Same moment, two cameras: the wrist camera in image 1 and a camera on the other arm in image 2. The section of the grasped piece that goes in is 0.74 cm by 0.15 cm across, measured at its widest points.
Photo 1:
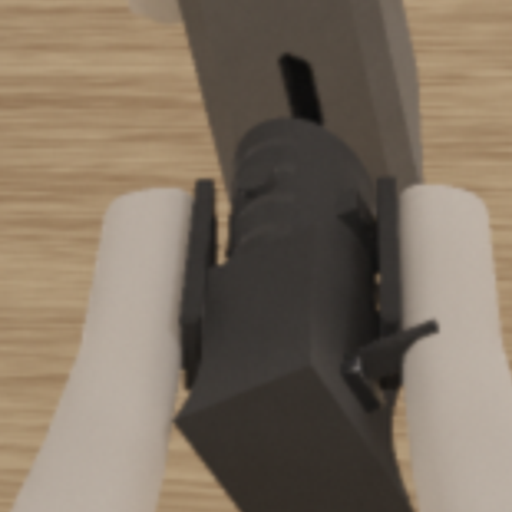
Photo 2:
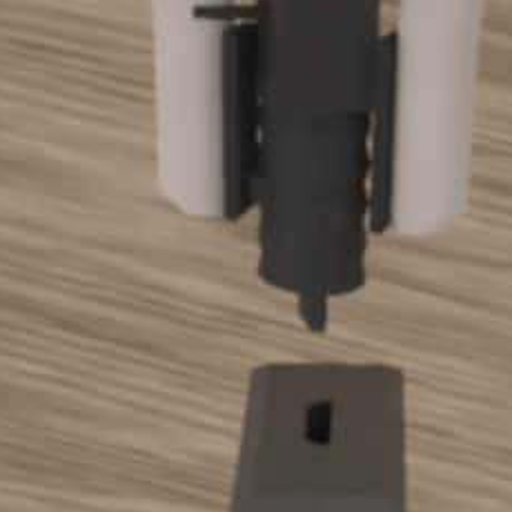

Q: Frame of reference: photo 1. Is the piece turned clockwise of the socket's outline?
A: No.

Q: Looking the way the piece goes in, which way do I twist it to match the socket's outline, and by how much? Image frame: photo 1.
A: Clockwise, 16°

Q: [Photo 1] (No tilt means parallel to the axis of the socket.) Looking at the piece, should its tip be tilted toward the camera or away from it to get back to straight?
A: away

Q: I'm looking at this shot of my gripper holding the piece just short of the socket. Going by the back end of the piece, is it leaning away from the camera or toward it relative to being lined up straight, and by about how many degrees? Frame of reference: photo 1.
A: Away from the camera, 11°
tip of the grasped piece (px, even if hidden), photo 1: (306, 154)
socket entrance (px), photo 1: (302, 96)
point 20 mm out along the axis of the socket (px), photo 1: (293, 189)
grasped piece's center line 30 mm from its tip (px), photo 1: (298, 394)
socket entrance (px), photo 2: (318, 422)
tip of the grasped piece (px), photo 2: (310, 321)
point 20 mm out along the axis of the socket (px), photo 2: (315, 252)
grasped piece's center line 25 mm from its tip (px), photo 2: (314, 66)
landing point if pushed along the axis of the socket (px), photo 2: (312, 419)
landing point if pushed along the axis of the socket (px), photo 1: (311, 100)
